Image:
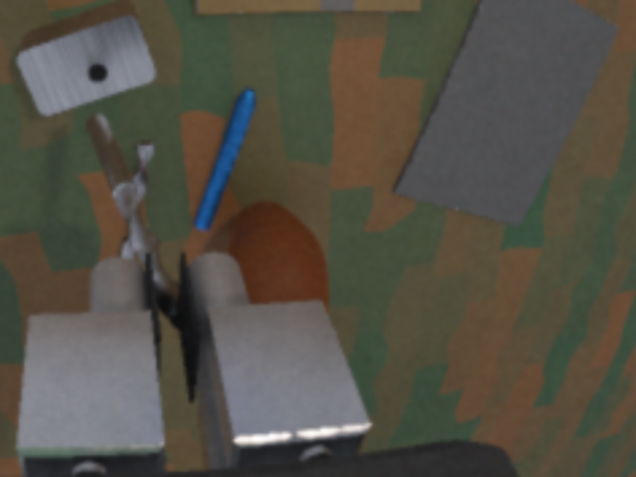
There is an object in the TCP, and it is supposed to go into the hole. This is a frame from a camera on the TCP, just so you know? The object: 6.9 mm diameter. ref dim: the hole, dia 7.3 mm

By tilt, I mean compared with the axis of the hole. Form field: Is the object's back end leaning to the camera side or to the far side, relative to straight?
The back end leans 4.8° to the far side.
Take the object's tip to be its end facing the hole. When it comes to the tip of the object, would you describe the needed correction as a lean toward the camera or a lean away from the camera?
Away
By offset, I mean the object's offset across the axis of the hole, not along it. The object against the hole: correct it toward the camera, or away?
toward the camera
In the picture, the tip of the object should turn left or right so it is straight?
right
